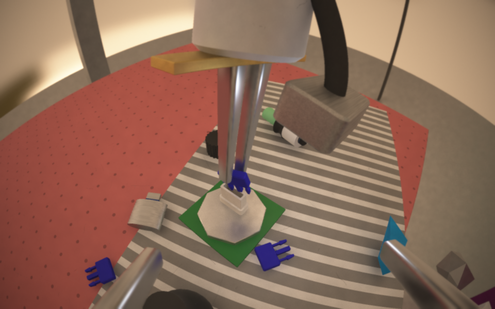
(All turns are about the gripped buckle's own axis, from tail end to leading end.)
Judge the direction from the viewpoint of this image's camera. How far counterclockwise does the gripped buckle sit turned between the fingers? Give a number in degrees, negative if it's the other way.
21

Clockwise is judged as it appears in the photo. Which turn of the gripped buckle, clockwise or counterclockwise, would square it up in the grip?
Clockwise

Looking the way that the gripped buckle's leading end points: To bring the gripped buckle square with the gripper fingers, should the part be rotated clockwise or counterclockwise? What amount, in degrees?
21° clockwise

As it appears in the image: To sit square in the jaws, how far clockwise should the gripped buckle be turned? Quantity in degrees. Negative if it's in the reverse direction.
21

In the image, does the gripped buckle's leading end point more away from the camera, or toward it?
Away
